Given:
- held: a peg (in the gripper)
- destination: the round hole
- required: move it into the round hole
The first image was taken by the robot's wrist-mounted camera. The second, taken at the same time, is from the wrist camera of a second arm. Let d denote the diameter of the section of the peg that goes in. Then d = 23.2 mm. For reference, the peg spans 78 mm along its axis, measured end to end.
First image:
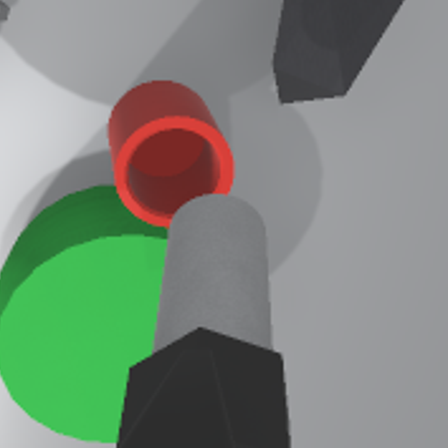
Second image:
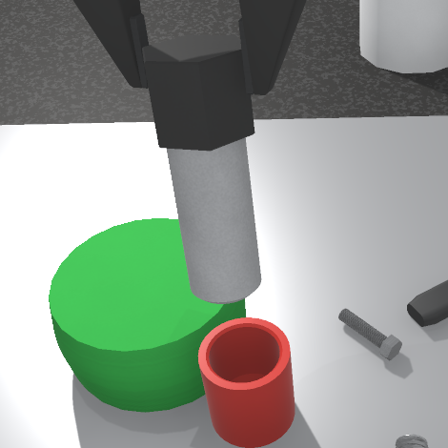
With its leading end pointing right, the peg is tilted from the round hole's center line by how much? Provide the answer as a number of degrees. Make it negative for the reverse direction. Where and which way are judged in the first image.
13
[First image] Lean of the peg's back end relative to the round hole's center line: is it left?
Yes
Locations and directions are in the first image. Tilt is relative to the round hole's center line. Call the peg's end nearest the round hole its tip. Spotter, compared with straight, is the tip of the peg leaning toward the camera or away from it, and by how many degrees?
Toward the camera, 3°
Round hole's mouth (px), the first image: (175, 173)
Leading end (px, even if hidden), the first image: (217, 231)
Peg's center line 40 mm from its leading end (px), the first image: (213, 341)
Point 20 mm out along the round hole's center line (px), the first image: (185, 202)
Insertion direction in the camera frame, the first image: [-0.23, -0.41, 0.88]
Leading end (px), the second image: (226, 287)
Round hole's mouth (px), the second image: (244, 352)
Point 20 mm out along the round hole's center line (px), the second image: (238, 315)
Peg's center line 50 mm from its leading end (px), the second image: (206, 143)
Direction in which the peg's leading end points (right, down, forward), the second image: [0.07, 0.86, 0.51]
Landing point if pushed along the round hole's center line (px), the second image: (238, 362)
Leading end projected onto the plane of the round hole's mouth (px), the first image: (193, 170)
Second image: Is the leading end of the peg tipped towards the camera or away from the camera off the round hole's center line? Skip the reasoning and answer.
Towards
